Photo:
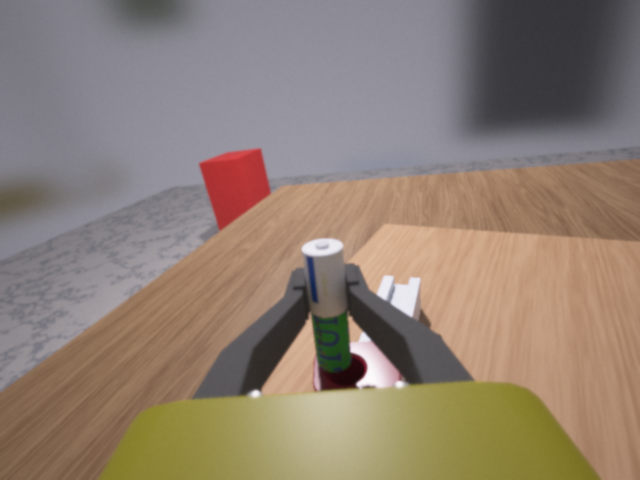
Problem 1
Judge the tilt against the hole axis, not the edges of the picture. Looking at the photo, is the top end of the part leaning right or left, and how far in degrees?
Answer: Right, 3°
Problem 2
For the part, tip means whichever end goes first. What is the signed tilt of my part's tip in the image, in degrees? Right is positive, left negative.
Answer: -3°
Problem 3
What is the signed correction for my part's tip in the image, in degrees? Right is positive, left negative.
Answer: 3°
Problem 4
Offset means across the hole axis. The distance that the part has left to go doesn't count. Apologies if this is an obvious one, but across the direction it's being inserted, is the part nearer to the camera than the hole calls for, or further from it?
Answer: further
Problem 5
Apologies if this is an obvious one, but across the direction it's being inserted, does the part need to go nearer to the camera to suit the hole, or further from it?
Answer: nearer
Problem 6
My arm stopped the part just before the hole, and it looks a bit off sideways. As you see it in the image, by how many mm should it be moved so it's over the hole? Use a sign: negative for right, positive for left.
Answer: -5.2 mm
